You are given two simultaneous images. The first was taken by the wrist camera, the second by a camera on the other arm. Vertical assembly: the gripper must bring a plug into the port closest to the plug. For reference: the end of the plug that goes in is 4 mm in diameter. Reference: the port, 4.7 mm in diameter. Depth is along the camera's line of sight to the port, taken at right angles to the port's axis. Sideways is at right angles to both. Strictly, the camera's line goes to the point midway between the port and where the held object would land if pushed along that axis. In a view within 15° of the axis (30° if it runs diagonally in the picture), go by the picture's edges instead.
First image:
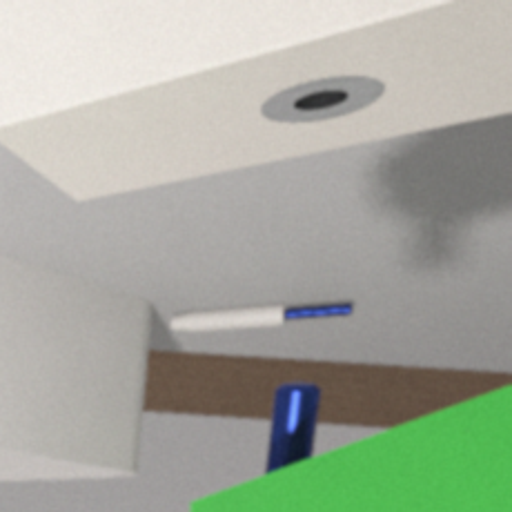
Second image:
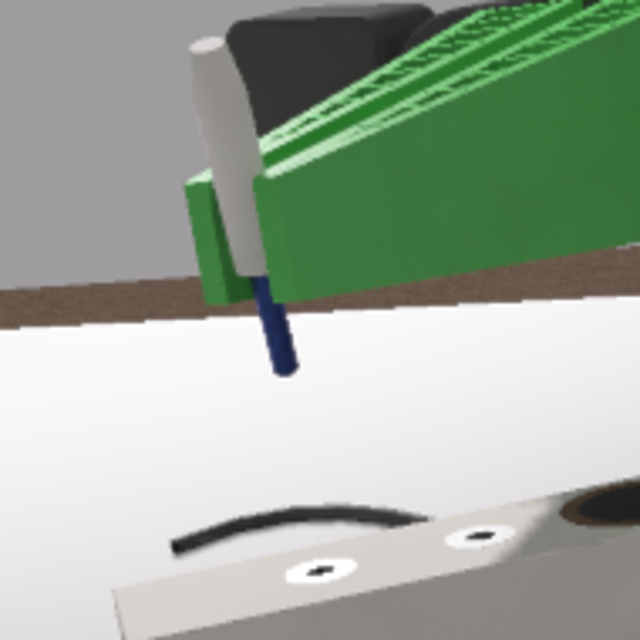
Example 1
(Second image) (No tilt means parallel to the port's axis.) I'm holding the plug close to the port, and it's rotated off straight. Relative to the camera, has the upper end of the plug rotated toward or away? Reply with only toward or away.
toward
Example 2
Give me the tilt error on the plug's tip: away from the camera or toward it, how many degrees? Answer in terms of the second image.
Away from the camera, 18°
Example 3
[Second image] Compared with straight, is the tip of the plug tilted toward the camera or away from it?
The tip is tilted 18° away from the camera.
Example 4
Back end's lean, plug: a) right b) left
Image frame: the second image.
b
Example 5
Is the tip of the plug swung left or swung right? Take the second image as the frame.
It's swung right.
